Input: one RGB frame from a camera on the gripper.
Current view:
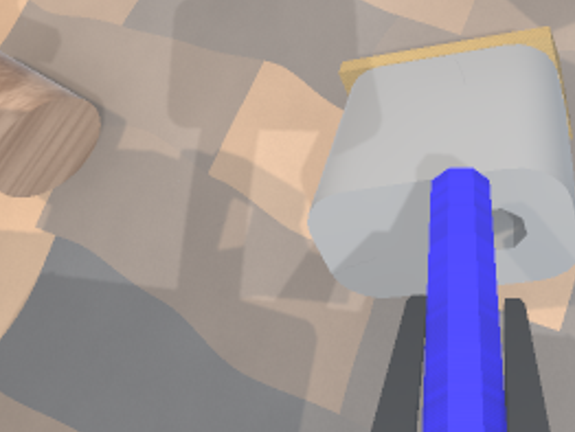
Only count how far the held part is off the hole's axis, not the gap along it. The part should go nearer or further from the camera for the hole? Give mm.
Further, 19.2 mm.
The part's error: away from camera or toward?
Toward the camera.
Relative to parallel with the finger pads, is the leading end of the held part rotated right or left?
Left
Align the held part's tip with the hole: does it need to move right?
Yes
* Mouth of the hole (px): (496, 230)
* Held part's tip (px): (460, 188)
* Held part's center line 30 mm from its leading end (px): (463, 359)
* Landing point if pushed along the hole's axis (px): (462, 160)
